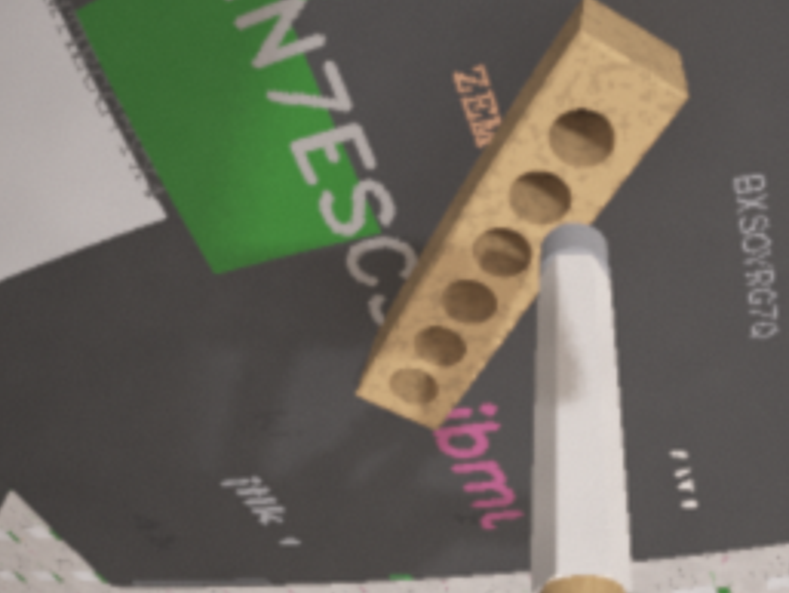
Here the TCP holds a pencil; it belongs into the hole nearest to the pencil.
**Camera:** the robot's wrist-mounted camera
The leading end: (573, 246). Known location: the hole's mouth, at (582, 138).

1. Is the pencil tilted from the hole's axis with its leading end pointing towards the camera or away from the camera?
Towards
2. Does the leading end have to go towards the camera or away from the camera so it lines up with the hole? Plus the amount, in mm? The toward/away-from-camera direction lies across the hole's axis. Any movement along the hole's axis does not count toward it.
Towards, 0.2 mm
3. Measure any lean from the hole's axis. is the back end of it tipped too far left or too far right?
right
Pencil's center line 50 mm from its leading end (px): (579, 510)
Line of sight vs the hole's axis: 26 degrees
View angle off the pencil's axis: 36 degrees
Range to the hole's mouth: 15.5 cm
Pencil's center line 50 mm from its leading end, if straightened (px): (553, 501)
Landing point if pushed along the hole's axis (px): (582, 139)
